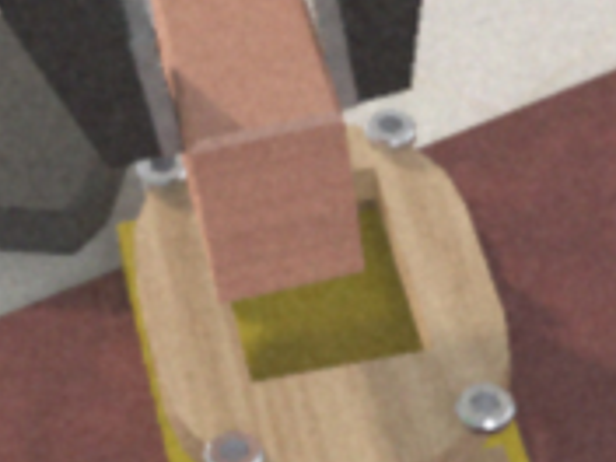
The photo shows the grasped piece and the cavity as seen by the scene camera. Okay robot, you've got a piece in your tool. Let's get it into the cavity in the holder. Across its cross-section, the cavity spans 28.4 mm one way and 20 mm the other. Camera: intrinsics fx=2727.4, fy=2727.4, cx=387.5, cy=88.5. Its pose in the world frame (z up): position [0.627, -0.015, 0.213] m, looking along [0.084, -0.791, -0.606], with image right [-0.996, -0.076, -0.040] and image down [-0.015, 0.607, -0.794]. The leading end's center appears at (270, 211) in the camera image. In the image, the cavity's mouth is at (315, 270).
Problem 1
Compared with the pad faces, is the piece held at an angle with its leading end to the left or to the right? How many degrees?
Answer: 4° left

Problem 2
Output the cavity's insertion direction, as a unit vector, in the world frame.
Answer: [0.03, -0.10, -0.99]

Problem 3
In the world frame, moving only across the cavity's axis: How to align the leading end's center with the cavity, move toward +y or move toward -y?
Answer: -y

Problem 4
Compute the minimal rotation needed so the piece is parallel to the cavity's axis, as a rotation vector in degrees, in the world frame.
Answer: [1, -4, 0]

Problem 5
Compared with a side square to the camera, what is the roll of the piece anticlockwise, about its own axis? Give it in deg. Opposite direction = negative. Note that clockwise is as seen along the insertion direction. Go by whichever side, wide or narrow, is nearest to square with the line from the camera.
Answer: 5

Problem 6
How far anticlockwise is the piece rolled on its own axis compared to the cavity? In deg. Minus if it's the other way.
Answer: 0

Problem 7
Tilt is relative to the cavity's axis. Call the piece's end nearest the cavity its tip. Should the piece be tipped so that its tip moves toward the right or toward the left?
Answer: Its tip should move toward the left.

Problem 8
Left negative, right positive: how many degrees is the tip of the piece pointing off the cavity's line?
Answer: 4°

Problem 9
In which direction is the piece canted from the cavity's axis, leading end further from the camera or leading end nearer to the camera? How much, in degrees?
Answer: 1° further

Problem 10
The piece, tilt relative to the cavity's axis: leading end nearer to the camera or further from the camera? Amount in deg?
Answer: 1° further

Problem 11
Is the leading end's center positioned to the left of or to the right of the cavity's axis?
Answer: Left

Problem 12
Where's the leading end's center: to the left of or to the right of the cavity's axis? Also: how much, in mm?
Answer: 4.6 mm left

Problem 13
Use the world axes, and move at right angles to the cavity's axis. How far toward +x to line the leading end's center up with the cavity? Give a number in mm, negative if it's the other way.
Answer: -4.4
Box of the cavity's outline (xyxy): [202, 166, 434, 383]
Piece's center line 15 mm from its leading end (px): (254, 112)
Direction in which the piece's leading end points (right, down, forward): [0.08, 0.71, 0.70]
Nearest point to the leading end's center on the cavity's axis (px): (312, 204)
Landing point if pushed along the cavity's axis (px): (274, 278)
